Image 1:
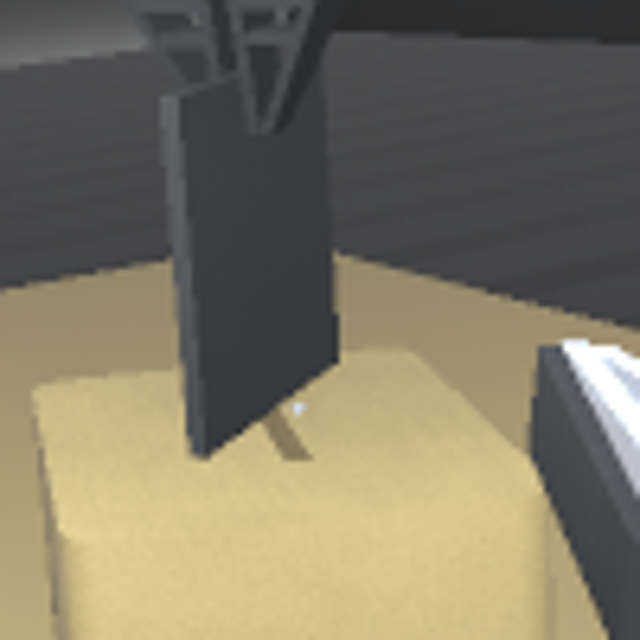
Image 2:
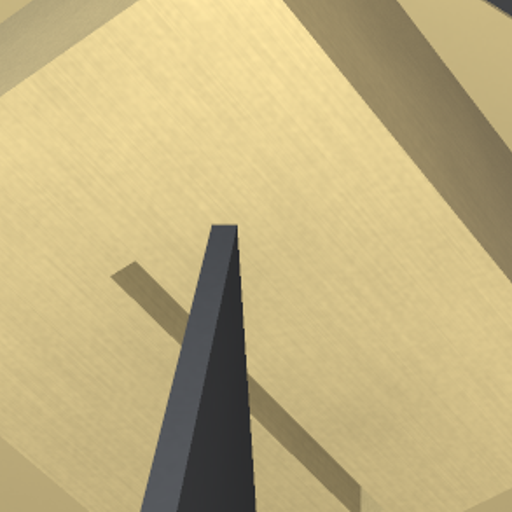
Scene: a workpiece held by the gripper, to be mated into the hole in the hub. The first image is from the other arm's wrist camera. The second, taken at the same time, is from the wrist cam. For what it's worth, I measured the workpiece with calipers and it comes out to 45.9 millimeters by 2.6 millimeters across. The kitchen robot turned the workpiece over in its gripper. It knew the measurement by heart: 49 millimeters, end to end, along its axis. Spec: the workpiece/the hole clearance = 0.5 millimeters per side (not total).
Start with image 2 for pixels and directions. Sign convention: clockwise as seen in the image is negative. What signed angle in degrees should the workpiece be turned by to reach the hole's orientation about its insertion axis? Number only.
35.1
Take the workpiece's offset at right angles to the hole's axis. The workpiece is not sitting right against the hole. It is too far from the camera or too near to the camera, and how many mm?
Too near to the camera, by 2.7 mm.
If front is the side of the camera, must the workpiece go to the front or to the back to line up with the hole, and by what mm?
To the back, 2.7 mm.
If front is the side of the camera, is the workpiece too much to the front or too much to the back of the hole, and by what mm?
Too much to the front, 2.7 mm.
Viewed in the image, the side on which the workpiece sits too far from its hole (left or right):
Left
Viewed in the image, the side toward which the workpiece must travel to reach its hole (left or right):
Right
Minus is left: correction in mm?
2.3 mm
